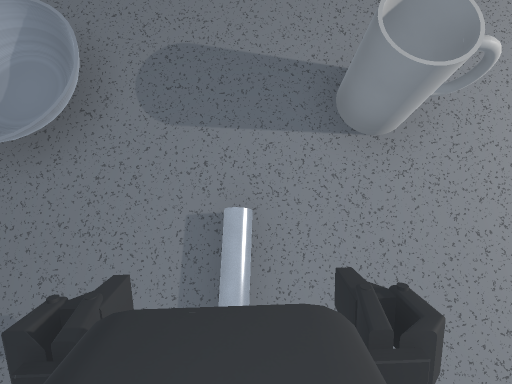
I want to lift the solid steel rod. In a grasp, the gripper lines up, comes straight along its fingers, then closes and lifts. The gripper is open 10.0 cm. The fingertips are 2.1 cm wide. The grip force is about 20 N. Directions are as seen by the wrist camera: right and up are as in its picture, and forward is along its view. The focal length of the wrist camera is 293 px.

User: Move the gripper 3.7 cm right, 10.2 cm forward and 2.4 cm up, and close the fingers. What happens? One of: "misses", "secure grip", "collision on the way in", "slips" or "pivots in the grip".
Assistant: collision on the way in

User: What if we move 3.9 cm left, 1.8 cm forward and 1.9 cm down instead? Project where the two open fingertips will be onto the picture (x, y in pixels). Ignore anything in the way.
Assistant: (75, 317) and (256, 310)

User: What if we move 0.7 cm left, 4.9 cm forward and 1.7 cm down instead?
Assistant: (152, 294) and (303, 289)

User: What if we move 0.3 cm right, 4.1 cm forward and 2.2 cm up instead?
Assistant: (164, 236) and (322, 231)

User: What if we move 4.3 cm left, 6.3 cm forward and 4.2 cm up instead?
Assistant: (109, 204) and (251, 199)
